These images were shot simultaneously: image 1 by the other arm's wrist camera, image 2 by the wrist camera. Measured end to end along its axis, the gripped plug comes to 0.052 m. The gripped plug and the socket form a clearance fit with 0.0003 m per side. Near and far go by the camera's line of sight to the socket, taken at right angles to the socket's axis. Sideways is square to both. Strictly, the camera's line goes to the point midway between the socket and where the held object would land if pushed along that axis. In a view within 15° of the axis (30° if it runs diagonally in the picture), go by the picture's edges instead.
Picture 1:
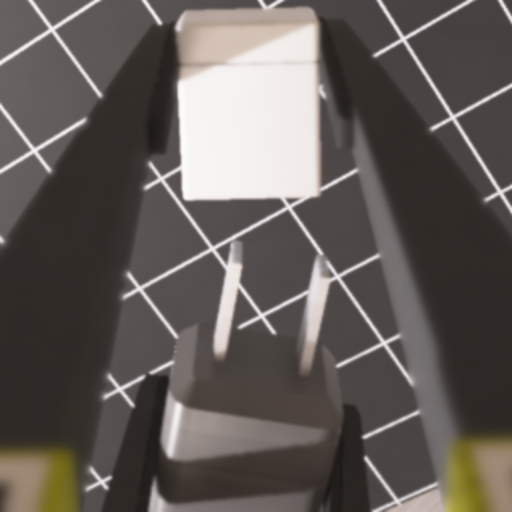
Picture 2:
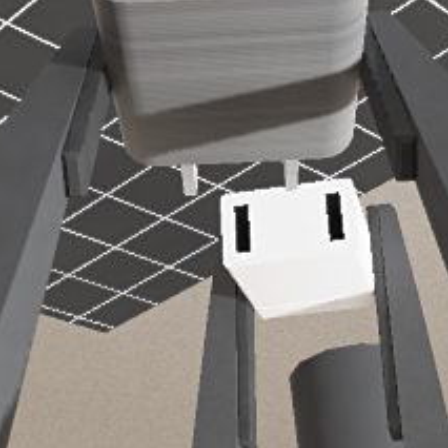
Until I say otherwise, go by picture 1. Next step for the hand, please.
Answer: Tilt the gripped plug's back end 11° to the right and 4° toward the viewer, pivoting on its tip. Move the gripped plug 3.8 mm to the left and 2.5 mm toward the viewer. Then push it straight in.

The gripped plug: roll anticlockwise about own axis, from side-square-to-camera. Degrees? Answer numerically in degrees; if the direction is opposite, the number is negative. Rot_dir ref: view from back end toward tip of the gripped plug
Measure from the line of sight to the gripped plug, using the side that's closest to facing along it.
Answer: -7

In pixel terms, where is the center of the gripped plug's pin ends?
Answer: [280, 257]

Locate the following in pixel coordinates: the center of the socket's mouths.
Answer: [252, 183]

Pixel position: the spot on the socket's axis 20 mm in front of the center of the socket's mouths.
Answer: [255, 314]

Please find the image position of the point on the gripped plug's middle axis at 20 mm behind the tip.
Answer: [256, 374]

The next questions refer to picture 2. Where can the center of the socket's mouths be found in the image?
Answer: [288, 222]

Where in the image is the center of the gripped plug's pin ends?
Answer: [240, 172]

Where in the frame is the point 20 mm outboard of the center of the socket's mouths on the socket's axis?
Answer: [258, 161]

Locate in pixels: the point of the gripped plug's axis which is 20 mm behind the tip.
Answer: [235, 87]

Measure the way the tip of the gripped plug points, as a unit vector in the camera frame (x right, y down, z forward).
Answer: [0.04, 0.60, 0.80]

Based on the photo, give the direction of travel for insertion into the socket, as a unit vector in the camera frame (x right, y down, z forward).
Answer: [0.23, 0.52, 0.82]

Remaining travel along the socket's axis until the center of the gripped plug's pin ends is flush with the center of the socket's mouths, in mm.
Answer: 12.4 mm

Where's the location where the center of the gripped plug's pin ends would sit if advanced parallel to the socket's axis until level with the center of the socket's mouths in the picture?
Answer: [259, 208]

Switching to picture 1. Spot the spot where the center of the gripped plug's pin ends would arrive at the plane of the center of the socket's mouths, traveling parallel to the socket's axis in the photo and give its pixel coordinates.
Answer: [278, 176]

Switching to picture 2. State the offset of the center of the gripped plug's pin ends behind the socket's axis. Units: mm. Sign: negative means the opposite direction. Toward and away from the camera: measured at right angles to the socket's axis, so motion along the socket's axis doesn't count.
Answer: 3.7

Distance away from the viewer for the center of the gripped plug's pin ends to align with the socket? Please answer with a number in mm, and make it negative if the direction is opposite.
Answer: -3.7
